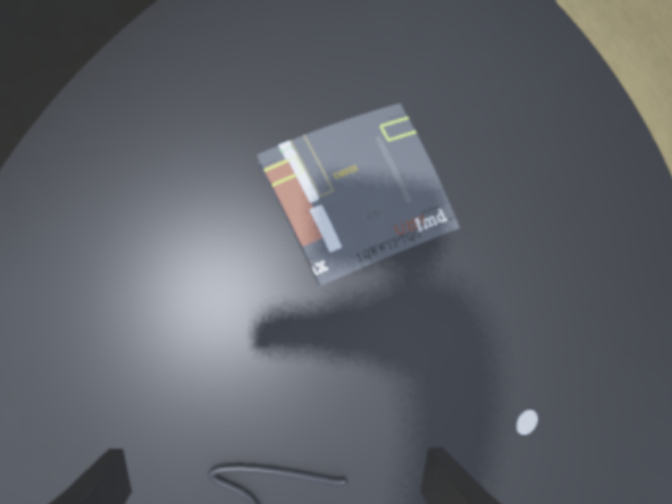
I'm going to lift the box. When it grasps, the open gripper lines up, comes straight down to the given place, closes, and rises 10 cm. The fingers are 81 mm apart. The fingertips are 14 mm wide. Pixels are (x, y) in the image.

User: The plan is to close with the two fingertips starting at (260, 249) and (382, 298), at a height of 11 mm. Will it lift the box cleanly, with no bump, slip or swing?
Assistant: No.
